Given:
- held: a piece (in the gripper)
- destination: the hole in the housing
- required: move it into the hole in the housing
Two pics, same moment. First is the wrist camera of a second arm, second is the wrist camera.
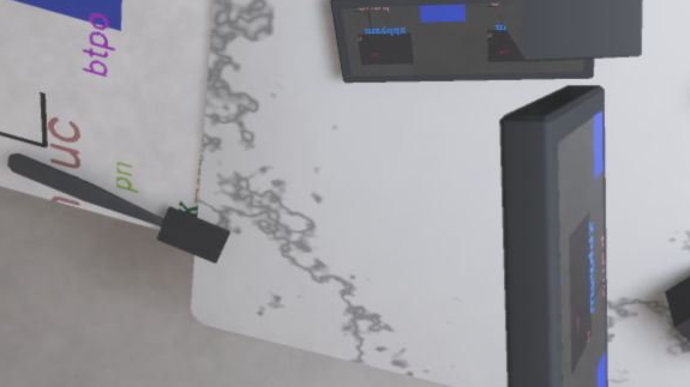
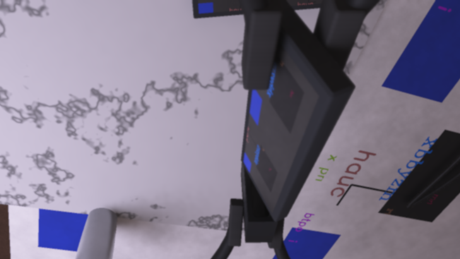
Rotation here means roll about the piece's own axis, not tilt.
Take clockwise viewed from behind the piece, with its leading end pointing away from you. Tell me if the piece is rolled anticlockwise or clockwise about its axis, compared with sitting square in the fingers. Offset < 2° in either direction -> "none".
Anticlockwise
